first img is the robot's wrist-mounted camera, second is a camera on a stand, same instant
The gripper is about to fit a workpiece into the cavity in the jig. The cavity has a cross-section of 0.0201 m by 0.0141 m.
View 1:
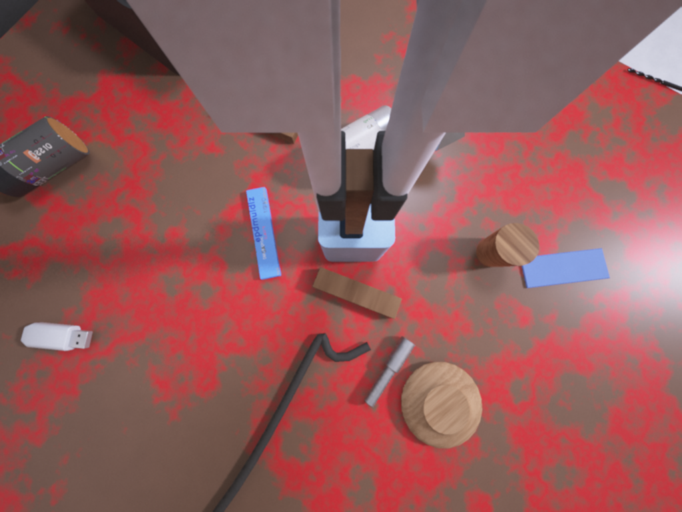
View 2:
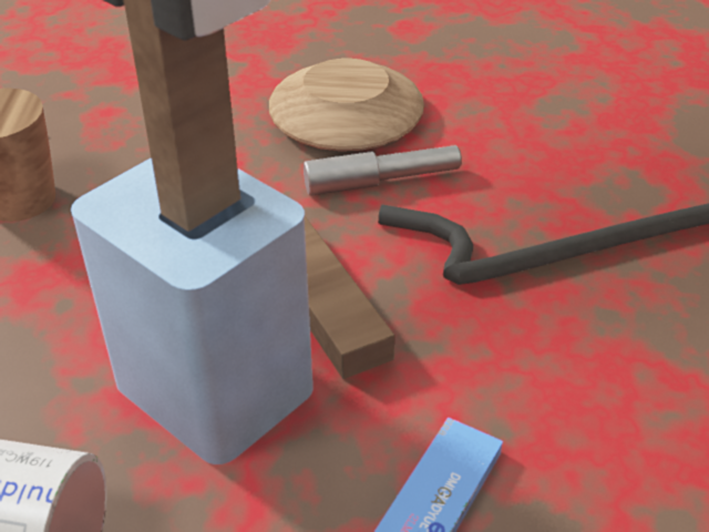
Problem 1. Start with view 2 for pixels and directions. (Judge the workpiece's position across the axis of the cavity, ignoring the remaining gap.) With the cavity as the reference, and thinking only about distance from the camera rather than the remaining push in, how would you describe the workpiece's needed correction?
Closer to the camera
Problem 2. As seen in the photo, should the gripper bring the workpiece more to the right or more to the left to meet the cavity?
It should bring it more to the right.
